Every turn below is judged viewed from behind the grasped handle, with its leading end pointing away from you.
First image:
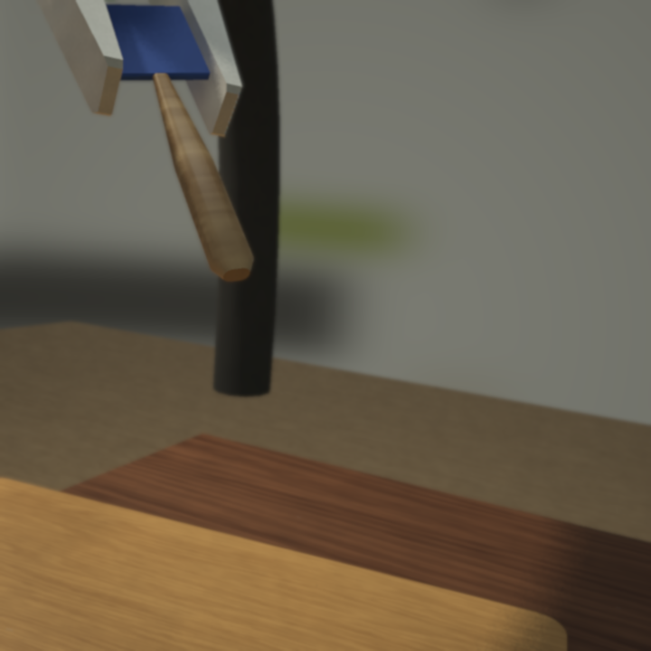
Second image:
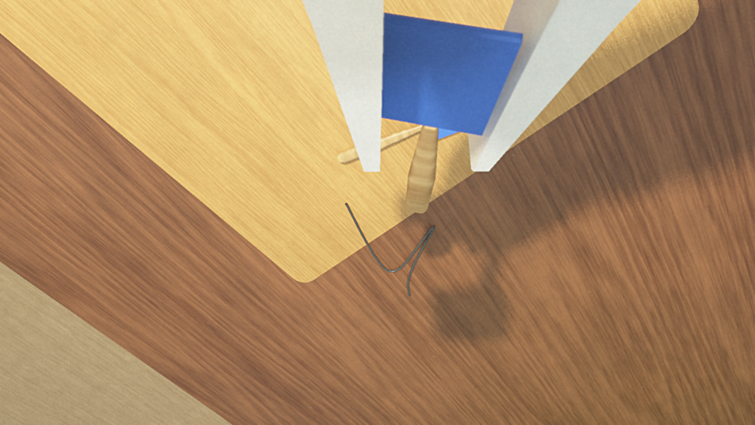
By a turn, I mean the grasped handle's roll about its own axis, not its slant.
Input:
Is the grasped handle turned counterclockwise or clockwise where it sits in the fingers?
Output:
clockwise
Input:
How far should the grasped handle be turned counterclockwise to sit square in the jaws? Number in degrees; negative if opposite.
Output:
13.0
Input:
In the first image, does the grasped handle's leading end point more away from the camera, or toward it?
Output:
toward
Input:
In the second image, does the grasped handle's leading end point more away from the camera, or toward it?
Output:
away
